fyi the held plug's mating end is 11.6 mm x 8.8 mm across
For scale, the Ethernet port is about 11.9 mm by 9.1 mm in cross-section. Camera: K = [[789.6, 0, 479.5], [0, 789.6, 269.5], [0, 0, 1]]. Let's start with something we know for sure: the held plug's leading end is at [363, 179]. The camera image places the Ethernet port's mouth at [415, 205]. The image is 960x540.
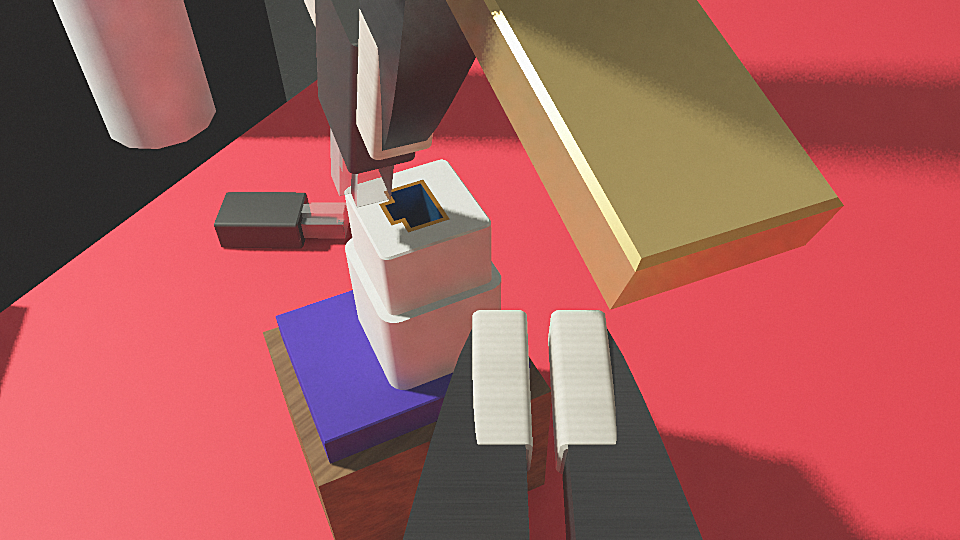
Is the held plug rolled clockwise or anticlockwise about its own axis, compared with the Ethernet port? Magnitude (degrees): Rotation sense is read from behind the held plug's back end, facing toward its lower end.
1° clockwise

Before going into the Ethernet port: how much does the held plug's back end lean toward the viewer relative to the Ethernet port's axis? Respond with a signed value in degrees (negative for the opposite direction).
16

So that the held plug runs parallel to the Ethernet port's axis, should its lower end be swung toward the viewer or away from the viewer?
toward

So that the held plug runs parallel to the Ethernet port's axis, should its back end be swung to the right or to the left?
left

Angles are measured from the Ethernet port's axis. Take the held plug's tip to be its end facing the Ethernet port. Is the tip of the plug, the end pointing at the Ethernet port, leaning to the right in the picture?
No

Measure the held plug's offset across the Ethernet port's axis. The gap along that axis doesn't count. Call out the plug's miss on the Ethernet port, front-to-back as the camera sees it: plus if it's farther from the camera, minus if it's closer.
-3 mm

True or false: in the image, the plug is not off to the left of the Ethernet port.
False

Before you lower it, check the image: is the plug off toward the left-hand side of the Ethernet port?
Yes

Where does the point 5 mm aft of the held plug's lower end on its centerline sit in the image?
[364, 163]

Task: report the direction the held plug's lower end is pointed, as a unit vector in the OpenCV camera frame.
[-0.15, 0.49, 0.86]

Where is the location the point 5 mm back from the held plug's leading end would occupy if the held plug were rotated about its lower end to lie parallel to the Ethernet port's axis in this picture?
[360, 158]

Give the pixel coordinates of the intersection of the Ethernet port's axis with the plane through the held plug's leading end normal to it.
[412, 165]

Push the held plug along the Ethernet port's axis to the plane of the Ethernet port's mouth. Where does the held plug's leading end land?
[369, 219]
